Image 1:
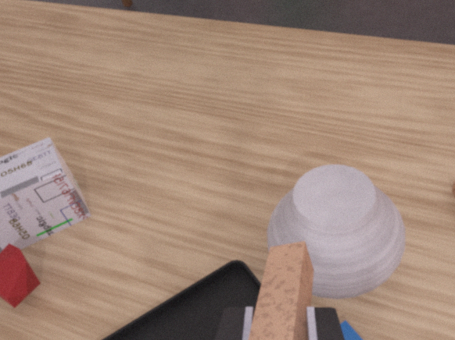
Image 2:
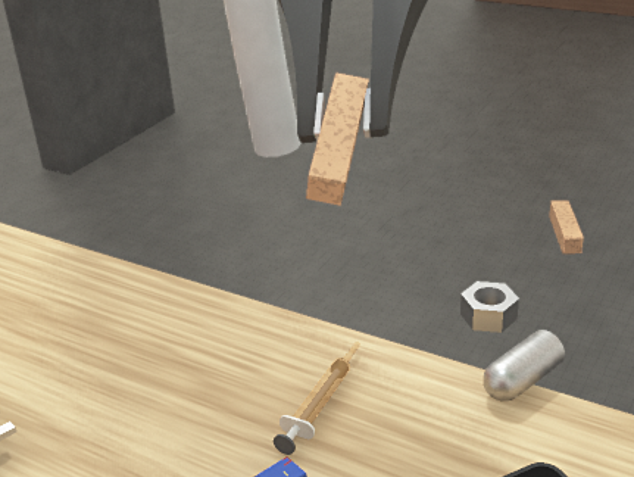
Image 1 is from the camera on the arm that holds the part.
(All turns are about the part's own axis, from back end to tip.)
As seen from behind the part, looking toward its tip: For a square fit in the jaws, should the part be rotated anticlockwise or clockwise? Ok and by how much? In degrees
Clockwise, 16°

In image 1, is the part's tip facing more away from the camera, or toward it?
Away

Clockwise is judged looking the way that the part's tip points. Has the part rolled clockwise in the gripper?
No

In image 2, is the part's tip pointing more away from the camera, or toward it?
Toward

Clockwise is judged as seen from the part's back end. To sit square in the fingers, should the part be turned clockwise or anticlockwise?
Clockwise
